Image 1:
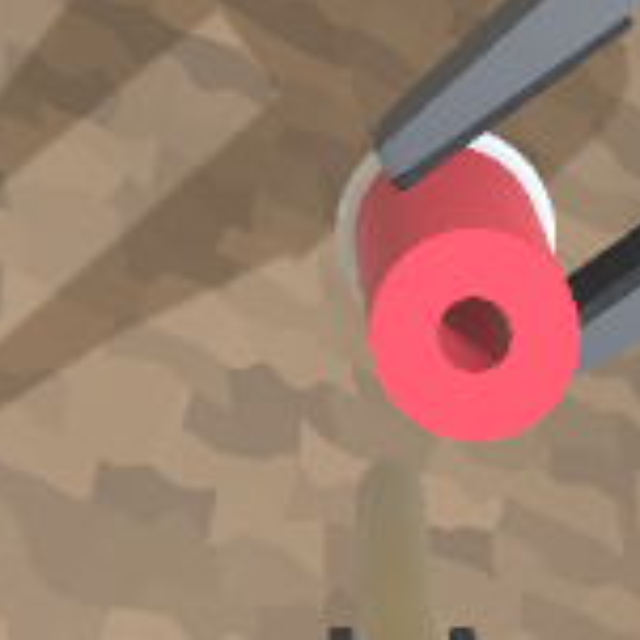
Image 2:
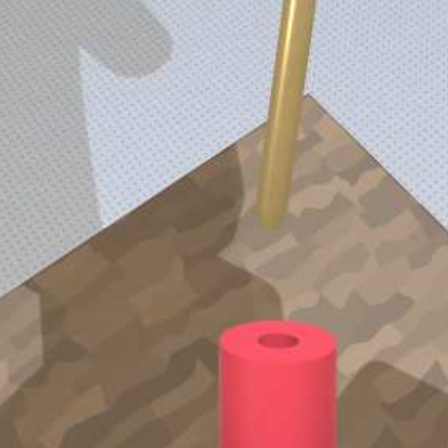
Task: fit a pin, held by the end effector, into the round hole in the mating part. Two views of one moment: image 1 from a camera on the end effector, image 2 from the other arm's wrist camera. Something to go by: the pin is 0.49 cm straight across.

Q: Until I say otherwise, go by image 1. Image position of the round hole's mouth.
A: (474, 334)
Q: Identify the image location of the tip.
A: (389, 485)
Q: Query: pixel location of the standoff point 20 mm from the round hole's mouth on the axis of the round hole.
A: (501, 427)
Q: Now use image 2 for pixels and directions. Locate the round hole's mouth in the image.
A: (278, 340)
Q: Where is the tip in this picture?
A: (268, 226)
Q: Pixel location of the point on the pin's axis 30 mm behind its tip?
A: (295, 29)
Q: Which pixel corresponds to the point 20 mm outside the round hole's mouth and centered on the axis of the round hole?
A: (278, 199)
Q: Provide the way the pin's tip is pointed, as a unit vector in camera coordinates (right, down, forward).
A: [-0.13, 0.99, 0.07]
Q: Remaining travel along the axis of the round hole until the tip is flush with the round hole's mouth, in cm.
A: 1.37 cm
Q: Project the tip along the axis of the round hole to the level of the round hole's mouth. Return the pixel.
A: (268, 316)
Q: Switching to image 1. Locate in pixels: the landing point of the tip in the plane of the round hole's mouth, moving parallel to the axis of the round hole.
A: (378, 417)
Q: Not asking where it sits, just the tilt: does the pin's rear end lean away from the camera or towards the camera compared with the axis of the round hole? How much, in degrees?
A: towards, 8°
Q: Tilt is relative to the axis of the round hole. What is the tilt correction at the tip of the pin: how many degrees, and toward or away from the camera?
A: 8° toward the camera
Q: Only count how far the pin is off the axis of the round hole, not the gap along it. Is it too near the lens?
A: No
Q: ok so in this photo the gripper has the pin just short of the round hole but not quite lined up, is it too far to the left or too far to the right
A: too far to the left
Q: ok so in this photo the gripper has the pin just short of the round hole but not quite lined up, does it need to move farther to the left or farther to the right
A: farther to the right
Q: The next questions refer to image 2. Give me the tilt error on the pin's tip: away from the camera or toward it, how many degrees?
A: Away from the camera, 2°
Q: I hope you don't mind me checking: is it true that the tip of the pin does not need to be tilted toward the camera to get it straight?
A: No
